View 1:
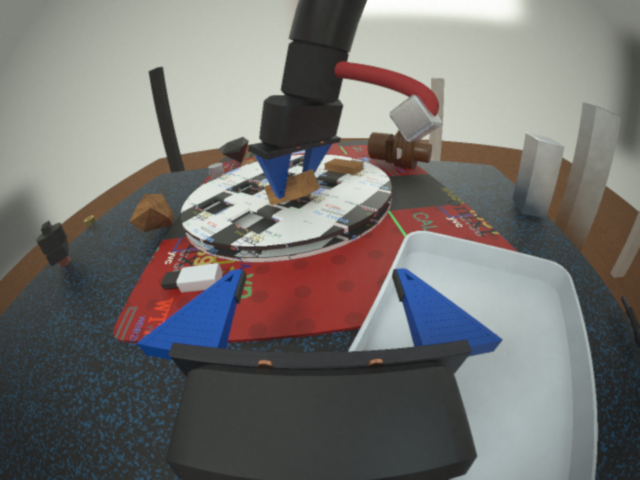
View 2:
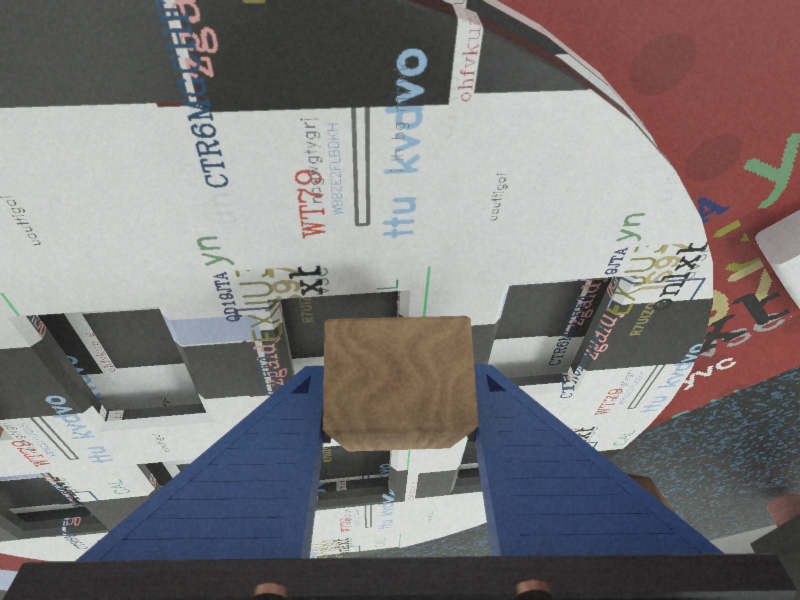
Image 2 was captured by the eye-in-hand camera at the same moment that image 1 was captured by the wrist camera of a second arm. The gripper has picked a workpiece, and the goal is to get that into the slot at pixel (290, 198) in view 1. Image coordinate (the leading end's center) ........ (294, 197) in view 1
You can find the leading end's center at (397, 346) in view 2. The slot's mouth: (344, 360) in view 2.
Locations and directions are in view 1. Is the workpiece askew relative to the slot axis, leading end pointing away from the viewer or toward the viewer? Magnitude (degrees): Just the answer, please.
toward, 18.7°

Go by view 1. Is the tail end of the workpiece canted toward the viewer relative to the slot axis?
no
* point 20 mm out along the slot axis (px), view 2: (349, 432)
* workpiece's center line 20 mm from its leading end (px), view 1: (287, 178)
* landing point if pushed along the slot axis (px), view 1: (295, 205)

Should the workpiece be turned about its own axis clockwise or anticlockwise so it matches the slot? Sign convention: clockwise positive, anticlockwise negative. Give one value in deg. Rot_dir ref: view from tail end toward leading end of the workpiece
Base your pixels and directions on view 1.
3.2
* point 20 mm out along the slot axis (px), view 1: (288, 180)
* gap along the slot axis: 9 mm
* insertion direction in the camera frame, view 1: [0.08, 0.83, 0.56]

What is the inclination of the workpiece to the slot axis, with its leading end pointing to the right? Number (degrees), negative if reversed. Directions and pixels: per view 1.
12.2
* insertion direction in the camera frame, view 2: [-0.12, -0.76, 0.64]
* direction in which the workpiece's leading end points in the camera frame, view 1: [0.33, 0.90, 0.27]

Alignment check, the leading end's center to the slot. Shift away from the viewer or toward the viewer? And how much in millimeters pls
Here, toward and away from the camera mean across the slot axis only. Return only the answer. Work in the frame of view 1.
away, 21 mm

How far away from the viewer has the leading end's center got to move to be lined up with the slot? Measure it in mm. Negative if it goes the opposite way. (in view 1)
21
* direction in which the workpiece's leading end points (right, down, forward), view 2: [-0.03, -0.95, 0.31]
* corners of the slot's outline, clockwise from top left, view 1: (267, 198), (284, 189), (315, 197), (298, 207)
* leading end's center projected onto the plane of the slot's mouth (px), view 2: (392, 313)
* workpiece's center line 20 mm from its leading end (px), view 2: (399, 439)

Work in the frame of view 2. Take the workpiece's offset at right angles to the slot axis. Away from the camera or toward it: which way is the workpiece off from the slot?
toward
